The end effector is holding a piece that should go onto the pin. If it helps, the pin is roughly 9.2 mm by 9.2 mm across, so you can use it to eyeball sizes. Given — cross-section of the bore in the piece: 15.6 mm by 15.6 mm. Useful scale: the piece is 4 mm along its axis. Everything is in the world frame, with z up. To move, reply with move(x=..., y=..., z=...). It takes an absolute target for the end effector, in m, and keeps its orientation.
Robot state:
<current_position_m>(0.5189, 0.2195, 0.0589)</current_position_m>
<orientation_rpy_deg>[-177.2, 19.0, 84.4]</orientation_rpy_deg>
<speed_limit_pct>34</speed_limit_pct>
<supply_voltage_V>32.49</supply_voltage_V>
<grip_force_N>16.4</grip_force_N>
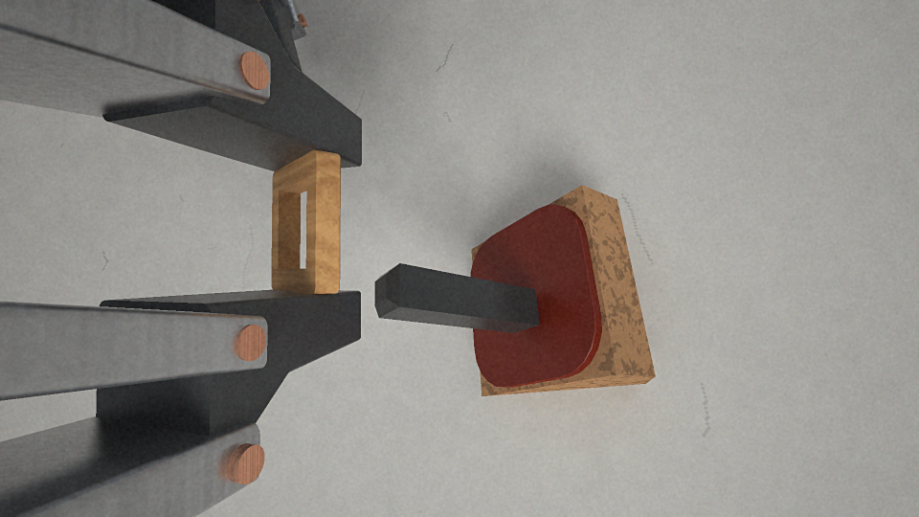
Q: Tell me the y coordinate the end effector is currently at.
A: 0.2195
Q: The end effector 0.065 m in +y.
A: move(x=0.5189, y=0.2845, z=0.0589)
